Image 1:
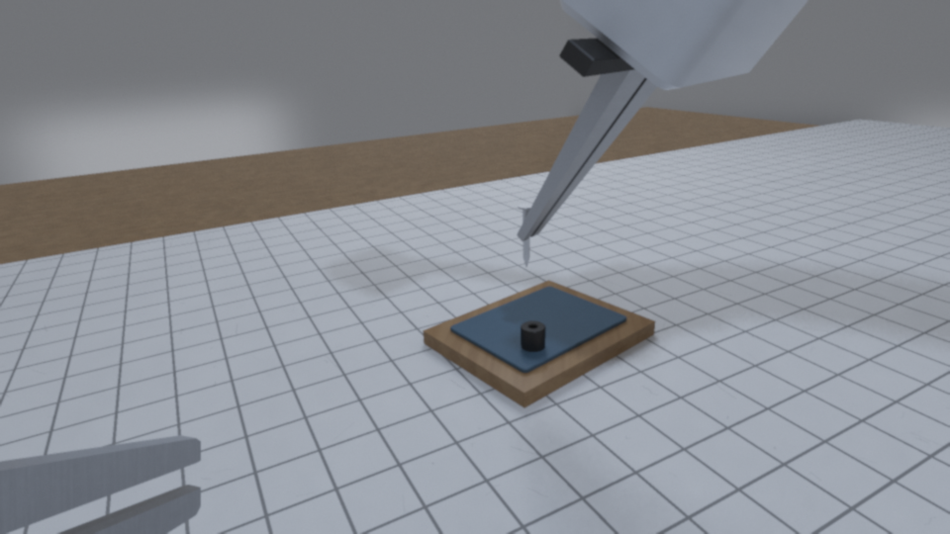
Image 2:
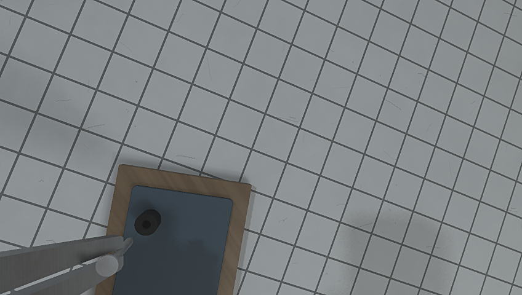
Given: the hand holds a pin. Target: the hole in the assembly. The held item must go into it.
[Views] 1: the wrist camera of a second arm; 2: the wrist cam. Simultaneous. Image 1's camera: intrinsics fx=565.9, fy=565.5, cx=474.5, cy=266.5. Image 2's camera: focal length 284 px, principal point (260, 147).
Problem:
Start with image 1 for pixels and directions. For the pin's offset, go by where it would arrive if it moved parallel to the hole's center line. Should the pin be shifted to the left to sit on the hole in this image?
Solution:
No

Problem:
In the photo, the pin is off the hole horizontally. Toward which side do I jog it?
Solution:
The right side

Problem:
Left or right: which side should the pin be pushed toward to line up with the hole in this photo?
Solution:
right

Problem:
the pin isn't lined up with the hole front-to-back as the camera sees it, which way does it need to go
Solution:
back, away from the camera

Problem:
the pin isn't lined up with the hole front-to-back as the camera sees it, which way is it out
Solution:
forward, toward the camera

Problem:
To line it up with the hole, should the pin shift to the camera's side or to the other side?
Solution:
the other side
